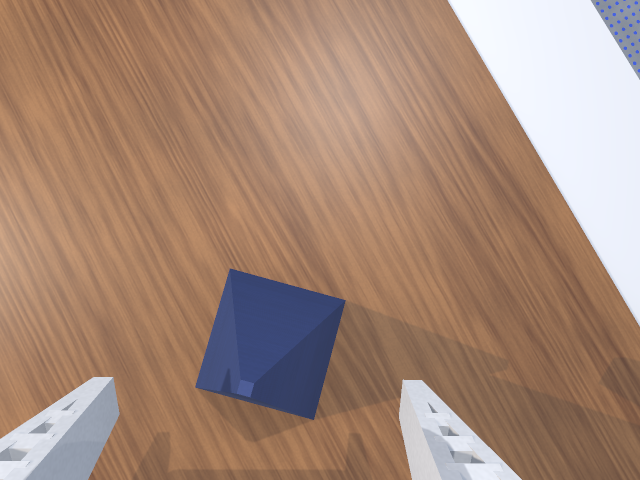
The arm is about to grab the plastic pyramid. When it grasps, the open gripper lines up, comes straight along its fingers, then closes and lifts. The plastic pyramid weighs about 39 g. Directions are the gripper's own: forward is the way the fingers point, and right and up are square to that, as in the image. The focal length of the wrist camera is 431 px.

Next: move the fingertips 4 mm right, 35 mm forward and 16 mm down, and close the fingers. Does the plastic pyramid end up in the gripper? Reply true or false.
true

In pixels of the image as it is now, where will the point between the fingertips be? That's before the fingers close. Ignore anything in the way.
(286, 360)

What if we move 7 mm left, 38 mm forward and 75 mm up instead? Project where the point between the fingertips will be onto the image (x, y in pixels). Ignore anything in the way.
(241, 25)

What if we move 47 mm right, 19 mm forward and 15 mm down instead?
(443, 393)

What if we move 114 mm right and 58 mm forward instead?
(611, 284)

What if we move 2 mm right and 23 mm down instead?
(271, 479)
